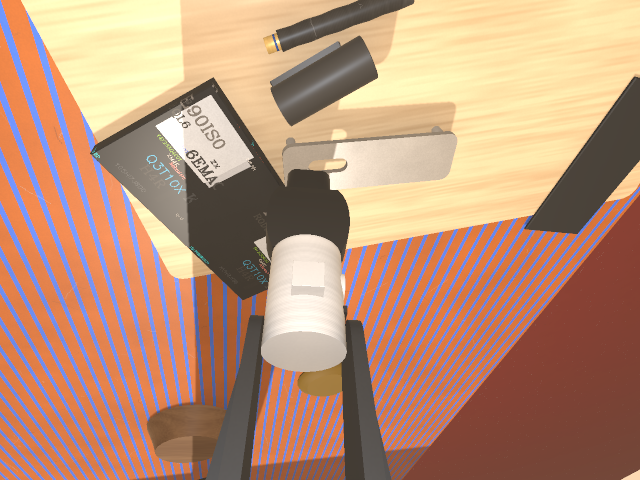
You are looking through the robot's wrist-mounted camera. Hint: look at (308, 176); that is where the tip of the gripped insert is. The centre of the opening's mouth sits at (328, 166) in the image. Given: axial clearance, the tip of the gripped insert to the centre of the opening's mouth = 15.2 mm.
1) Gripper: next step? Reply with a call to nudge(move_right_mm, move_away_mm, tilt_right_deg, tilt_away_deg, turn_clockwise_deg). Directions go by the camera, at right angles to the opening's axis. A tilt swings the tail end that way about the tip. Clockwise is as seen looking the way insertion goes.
nudge(10.5, 7.4, 9, 1, -6)
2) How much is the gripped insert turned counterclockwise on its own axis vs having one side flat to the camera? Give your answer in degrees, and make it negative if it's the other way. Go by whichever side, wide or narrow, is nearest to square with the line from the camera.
-3
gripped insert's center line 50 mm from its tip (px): (306, 251)
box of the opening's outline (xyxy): [308, 158, 347, 174]
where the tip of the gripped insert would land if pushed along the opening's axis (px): (304, 160)
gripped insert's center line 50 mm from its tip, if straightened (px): (326, 247)
